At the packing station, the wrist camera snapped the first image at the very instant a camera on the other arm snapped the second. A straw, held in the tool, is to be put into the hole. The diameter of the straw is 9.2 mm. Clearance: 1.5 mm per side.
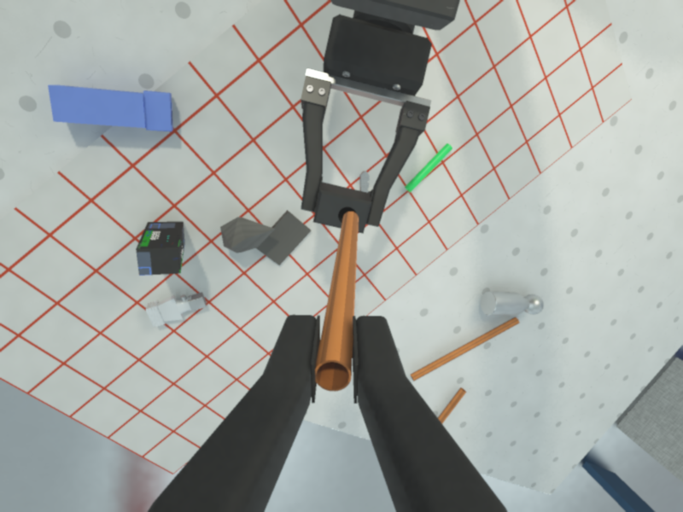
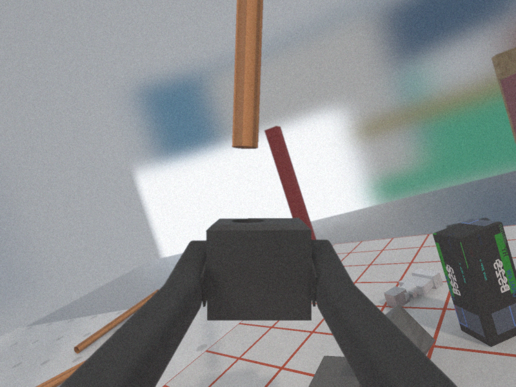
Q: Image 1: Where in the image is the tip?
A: (350, 219)

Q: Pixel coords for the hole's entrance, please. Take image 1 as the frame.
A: (347, 215)

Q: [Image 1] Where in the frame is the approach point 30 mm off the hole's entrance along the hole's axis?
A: (347, 228)

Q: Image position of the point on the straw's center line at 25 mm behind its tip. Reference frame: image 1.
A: (349, 230)

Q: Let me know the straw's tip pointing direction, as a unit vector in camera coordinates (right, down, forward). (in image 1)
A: [0.05, -0.34, 0.94]

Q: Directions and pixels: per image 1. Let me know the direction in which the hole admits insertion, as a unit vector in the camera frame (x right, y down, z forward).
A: [0.01, -0.34, 0.94]

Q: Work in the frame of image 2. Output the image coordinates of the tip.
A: (245, 147)

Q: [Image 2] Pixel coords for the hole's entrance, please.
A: (248, 220)

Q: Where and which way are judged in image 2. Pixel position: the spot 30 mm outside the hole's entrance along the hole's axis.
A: (247, 138)

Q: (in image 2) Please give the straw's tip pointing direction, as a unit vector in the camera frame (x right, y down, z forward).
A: [-0.03, 1.00, 0.03]

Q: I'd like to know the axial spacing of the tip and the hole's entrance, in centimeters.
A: 2.63

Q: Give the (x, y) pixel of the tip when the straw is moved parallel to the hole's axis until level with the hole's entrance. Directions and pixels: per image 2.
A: (245, 222)

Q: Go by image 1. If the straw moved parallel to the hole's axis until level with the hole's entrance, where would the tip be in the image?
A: (350, 208)

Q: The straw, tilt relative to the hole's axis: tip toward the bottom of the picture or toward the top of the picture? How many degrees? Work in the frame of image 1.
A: 0°

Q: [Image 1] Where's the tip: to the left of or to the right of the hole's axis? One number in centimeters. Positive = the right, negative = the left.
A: 0.18

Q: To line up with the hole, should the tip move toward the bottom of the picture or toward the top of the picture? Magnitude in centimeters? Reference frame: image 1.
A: 0.48 cm down

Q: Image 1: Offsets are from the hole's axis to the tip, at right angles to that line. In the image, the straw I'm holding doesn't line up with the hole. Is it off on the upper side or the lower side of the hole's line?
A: upper

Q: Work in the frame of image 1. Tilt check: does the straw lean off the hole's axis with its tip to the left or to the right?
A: right

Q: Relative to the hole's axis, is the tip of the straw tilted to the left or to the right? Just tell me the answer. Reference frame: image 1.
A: right
